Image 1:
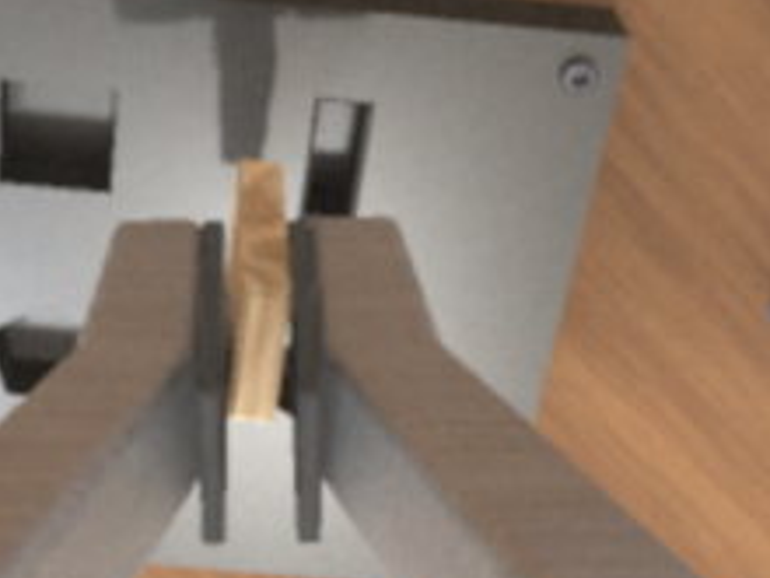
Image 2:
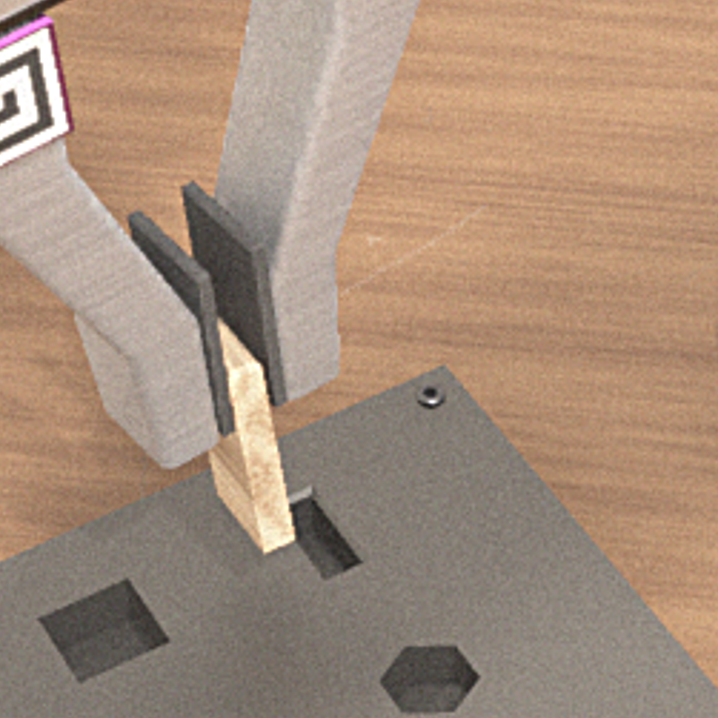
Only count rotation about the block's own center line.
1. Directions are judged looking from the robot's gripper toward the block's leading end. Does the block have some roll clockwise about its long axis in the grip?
Yes
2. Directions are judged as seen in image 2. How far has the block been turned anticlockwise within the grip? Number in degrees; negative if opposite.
-8
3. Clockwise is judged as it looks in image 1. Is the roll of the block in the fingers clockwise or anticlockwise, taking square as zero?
Clockwise
